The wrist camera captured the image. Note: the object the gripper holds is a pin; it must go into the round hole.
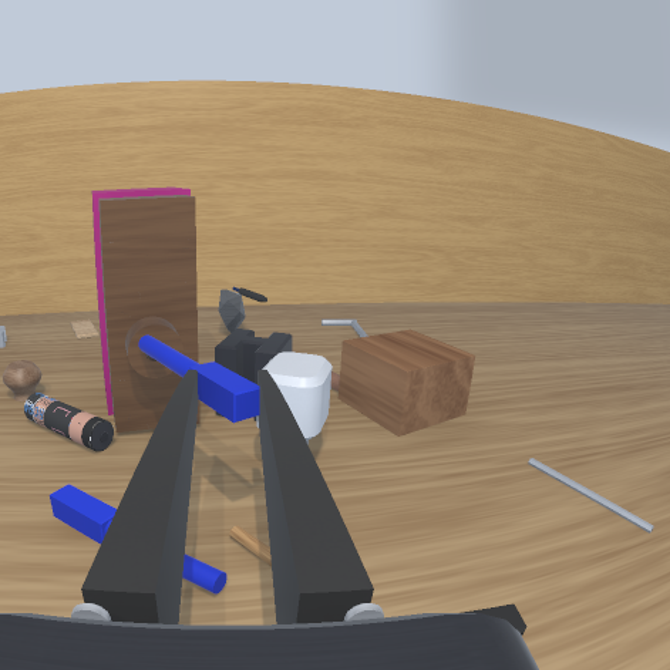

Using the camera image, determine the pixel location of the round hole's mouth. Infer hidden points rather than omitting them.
x=155, y=351
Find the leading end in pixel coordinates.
x=146, y=343
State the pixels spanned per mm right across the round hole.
2.5
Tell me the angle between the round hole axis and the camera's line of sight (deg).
20.1
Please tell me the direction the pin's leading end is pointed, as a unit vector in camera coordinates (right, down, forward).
[-0.54, -0.27, 0.80]
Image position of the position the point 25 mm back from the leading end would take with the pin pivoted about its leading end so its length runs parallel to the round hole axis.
x=154, y=364
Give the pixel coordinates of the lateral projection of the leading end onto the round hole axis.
x=156, y=352
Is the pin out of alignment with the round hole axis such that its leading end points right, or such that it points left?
Left
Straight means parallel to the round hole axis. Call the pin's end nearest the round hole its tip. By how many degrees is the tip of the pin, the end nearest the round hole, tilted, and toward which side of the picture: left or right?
17.3° to the left
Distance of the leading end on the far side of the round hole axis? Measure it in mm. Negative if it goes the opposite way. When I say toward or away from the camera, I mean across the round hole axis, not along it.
-5.2
